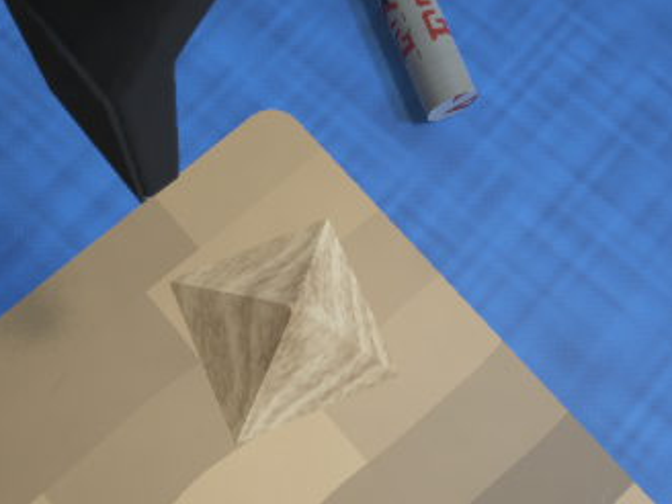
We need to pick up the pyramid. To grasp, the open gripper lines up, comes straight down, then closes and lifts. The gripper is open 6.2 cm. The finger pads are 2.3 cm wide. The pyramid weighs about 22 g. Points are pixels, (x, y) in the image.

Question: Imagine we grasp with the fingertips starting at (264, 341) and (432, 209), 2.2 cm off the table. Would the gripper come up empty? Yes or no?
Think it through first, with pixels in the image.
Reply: Way in: a finger hits the pyramid at (274, 355).
Answer: Yes
